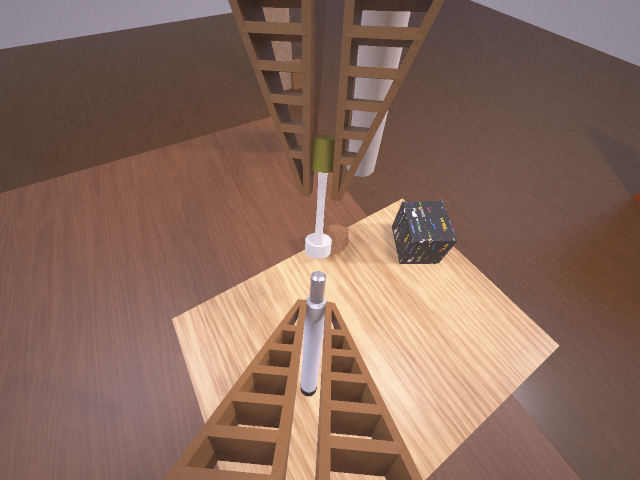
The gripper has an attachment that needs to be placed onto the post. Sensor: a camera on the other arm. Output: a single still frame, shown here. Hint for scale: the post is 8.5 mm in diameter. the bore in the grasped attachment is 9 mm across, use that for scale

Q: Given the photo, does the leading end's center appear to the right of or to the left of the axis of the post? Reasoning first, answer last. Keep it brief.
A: Leading end at (317, 251), post at (318, 274)
Gap along the axis ≈ 0.6 mm
Pushed straight on, it lands at (317, 252)
Its miss has a component of 3.0 px left
Scale that way ≈ 1.73 px/mm
Offset = 3.0 / 1.73 = 1.7 mm
So: Left
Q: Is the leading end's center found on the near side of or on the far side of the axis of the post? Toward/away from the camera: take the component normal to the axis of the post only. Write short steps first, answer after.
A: Leading end at (317, 251), post at (318, 274)
Gap along the axis ≈ 0.6 mm
Pushed straight on, it lands at (317, 252)
Its miss has a component of 21.8 px to the far side
Scale that way ≈ 1.02 px/mm
Offset = 21.8 / 1.02 = 21.4 mm
So: Far side
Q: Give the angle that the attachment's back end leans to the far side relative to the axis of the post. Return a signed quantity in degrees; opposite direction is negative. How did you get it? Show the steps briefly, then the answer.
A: If it were straight, the attachment would be seen about 57° from end-on
It's seen about 55° from end-on
Its back end leans 57 - 55 = 2° to the near side, so its leading end points to the far side
So: -2
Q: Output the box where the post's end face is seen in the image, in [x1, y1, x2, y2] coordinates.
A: [313, 270, 324, 277]
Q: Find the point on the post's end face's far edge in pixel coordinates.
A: (319, 270)
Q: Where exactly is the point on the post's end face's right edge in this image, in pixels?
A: (324, 274)
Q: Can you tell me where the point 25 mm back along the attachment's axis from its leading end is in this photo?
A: (320, 214)
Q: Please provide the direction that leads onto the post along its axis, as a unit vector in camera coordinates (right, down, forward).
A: [-0.07, 0.86, 0.51]
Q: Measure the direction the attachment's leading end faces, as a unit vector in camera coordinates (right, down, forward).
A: [-0.06, 0.84, 0.53]
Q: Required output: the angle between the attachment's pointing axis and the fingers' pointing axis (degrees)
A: 0
